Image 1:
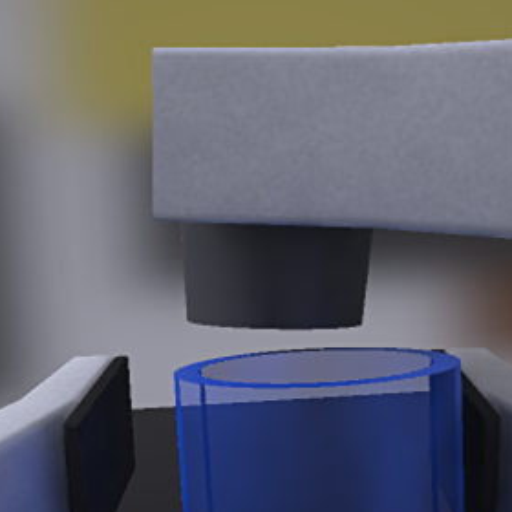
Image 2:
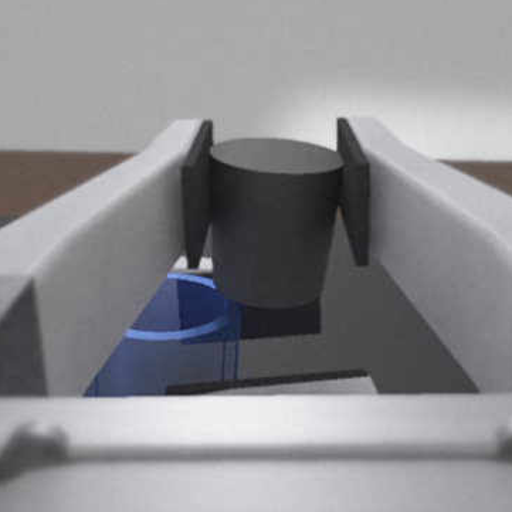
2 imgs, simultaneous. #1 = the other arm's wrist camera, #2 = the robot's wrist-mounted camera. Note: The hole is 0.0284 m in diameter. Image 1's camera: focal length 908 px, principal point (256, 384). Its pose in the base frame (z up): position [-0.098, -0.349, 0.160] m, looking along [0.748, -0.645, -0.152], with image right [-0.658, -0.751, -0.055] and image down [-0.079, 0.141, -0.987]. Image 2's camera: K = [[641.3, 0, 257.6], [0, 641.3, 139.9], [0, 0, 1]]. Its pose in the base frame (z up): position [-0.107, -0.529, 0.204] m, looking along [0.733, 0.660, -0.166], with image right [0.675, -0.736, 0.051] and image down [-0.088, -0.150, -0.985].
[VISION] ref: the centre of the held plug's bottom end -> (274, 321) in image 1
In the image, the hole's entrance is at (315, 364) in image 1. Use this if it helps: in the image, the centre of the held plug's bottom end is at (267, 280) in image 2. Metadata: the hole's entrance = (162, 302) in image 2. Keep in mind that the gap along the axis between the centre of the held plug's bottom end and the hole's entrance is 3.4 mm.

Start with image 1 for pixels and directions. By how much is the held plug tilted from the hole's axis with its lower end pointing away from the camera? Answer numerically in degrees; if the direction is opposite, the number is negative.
-0.5
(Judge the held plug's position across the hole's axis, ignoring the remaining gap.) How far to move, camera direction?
23.5 mm toward the camera.
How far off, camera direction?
23.5 mm too far from the camera.
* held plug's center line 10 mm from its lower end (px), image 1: (275, 253)
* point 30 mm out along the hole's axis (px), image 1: (304, 109)
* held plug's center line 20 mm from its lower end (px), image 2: (274, 198)
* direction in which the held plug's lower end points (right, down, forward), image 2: [-0.07, 0.97, 0.24]
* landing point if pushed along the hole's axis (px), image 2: (267, 294)
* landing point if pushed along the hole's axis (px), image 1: (275, 345)
